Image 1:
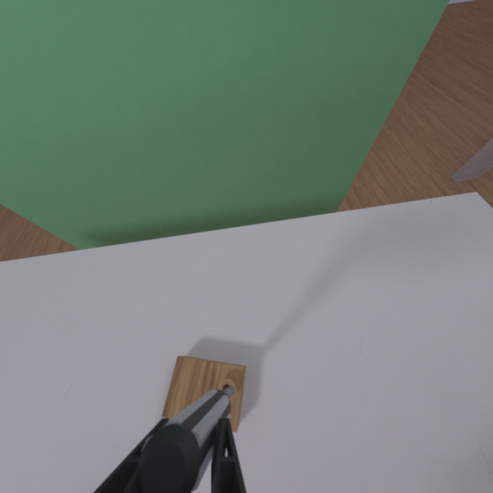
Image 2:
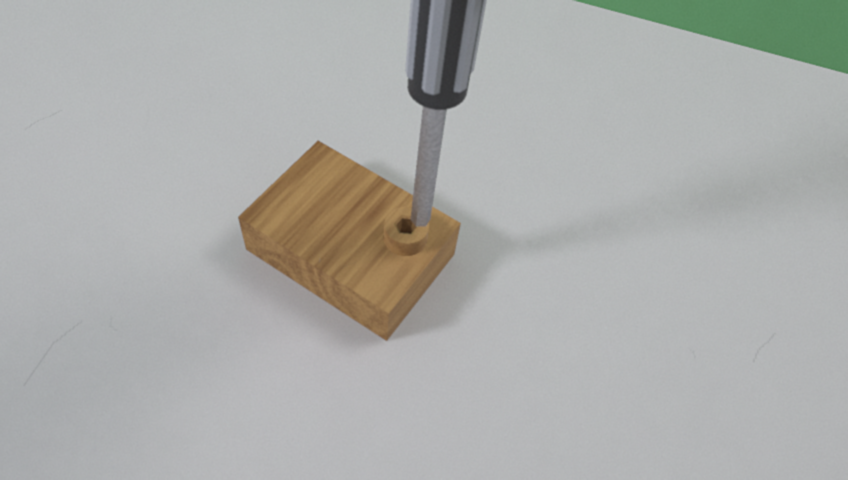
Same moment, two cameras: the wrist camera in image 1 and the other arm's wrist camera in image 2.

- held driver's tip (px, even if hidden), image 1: (231, 390)
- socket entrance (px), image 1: (226, 389)
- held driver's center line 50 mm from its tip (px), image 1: (222, 401)
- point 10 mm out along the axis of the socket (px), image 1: (224, 390)
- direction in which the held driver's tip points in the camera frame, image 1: [0.06, 0.49, 0.87]
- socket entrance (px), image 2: (406, 224)
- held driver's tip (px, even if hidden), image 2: (420, 219)
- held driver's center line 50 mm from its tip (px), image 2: (431, 132)
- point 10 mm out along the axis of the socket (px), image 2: (408, 209)
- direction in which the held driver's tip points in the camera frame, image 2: [-0.08, 0.55, 0.83]
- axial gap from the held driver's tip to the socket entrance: 6.7 mm
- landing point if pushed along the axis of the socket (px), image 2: (419, 229)
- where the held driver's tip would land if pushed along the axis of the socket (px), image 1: (232, 388)

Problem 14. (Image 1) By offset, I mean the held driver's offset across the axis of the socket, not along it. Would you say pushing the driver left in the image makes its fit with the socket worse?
No

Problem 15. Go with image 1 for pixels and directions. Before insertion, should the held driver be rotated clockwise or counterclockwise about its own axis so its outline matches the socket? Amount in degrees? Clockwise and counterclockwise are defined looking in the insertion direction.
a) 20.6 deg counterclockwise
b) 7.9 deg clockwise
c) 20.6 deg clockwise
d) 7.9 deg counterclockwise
b

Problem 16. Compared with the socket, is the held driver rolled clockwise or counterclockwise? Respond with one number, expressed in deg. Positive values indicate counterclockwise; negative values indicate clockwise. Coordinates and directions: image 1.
7.9

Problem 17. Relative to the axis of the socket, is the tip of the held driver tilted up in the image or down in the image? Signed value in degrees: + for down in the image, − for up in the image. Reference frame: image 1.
0.2

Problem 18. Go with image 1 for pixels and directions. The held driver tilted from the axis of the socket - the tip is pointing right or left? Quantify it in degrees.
left, 0.2 deg

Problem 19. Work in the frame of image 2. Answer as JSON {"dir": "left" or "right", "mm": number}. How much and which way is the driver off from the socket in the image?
{"dir": "right", "mm": 5.1}
